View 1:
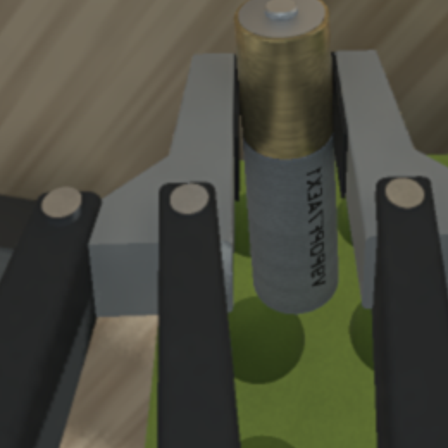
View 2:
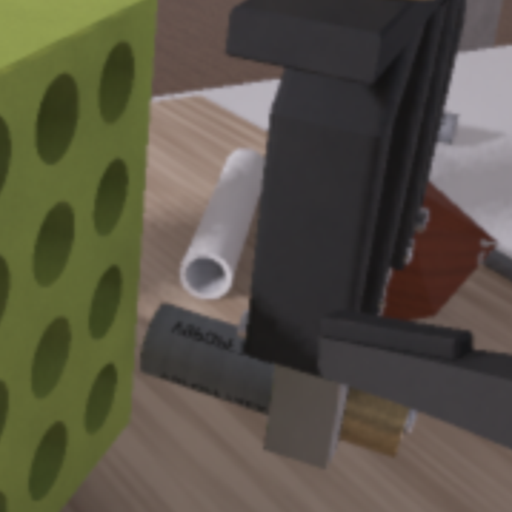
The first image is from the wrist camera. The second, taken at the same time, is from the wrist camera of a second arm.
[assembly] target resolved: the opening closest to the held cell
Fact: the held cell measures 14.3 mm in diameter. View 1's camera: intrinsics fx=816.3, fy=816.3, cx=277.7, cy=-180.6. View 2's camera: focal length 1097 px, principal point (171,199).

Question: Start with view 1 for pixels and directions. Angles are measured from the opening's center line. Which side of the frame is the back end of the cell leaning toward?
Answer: Left
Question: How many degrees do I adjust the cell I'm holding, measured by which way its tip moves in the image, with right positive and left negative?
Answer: -3°
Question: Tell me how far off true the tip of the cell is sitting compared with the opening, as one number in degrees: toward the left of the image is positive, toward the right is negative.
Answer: -3°
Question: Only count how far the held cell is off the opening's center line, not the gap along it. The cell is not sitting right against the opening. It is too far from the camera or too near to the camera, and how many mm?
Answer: Too far from the camera, by 1.2 mm.
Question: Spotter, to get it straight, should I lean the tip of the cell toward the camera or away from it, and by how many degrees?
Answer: Away from the camera, 5°
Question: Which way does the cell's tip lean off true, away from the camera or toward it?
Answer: Toward
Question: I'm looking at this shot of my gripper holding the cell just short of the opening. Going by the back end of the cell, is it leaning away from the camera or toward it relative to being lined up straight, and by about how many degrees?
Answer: Away from the camera, 5°
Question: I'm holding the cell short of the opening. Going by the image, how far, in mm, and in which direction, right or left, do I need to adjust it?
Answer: 6.1 mm, left
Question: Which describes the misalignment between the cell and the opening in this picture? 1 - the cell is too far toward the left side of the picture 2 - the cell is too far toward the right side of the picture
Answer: 2
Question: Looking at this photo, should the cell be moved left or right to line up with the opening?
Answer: It should be moved left.
